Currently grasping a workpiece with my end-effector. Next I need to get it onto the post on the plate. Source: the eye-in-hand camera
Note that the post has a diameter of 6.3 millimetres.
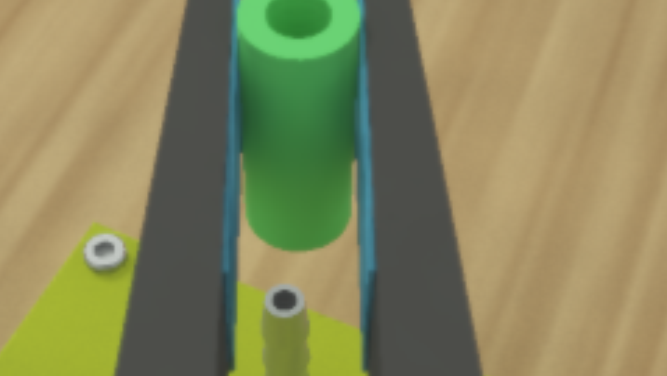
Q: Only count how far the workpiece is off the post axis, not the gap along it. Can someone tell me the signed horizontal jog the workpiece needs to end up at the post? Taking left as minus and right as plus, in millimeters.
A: -1.9 mm

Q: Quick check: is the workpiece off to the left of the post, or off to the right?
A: It's off to the right.

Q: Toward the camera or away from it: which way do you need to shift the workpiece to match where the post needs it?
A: Toward
